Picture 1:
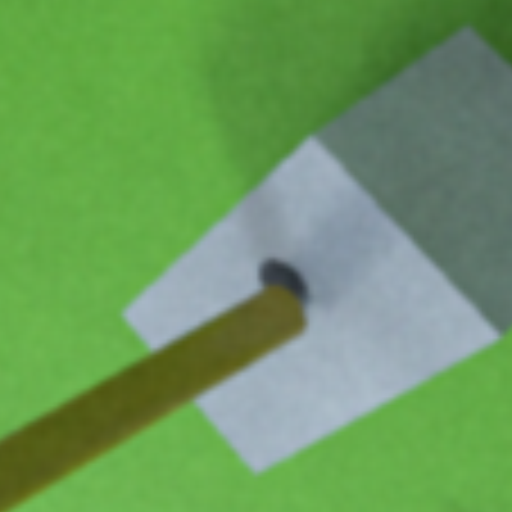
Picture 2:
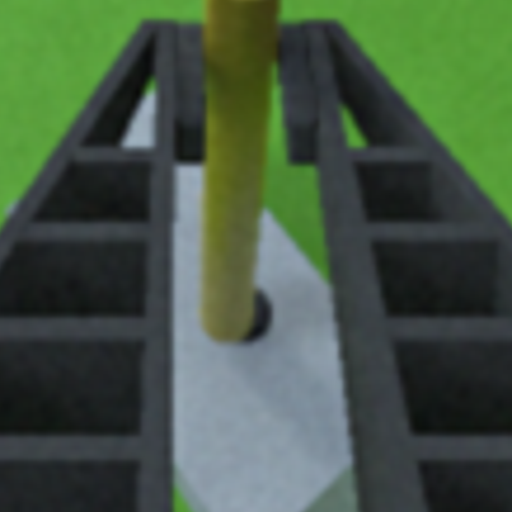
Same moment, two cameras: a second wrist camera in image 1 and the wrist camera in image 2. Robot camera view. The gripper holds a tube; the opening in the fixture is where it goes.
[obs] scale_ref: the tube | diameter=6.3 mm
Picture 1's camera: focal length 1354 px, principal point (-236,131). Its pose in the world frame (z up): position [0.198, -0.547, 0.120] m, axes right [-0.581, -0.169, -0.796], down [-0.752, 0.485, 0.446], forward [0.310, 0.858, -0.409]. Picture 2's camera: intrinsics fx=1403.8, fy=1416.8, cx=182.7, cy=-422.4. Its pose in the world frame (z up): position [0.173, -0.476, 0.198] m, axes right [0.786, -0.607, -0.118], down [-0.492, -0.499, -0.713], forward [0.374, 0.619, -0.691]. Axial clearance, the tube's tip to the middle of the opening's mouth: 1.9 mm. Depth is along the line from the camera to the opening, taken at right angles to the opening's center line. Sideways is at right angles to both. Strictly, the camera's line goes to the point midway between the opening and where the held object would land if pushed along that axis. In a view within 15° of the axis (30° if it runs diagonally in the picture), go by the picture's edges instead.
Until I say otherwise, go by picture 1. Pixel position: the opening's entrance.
(283,285)
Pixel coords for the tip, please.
(282,311)
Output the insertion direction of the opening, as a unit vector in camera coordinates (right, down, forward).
[0.80, -0.45, 0.41]
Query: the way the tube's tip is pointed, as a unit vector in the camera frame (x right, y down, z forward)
[0.84, -0.34, 0.43]
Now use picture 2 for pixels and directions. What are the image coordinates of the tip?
(225,315)
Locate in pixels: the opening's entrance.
(244,313)
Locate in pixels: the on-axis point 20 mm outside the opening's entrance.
(228,247)
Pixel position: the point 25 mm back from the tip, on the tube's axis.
(230,226)
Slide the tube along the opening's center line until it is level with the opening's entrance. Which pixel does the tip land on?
(227,320)
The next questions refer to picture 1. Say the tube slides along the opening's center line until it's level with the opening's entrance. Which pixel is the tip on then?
(293,303)
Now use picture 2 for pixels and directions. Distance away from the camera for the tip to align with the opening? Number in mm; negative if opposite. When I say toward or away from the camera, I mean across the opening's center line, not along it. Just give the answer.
+0.2
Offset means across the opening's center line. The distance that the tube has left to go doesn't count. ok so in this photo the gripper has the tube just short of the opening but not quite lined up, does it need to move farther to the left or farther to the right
farther to the right
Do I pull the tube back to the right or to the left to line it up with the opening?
right
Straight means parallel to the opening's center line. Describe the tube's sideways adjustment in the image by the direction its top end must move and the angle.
Left, 7°
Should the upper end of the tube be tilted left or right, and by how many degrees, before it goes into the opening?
Left, 7 degrees
